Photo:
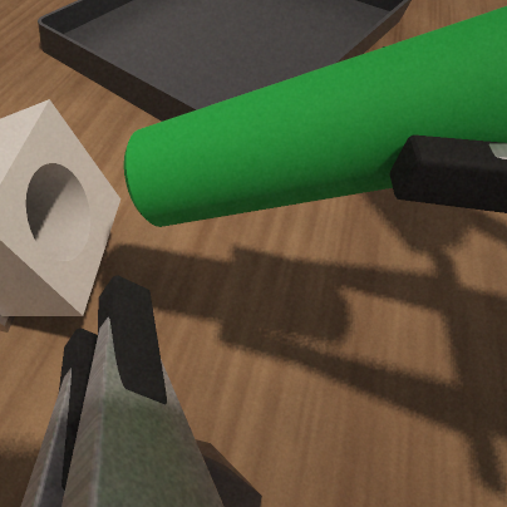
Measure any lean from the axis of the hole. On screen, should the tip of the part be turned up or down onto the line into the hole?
up
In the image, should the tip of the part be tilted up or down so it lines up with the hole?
up
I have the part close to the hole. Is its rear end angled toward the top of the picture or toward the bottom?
Top
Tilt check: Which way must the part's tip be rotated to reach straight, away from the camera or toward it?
The tip must be rotated 2° toward the camera.
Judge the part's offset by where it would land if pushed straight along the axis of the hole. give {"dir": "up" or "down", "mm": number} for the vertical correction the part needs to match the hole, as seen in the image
{"dir": "down", "mm": 4.6}
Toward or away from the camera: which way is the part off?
Away from the camera
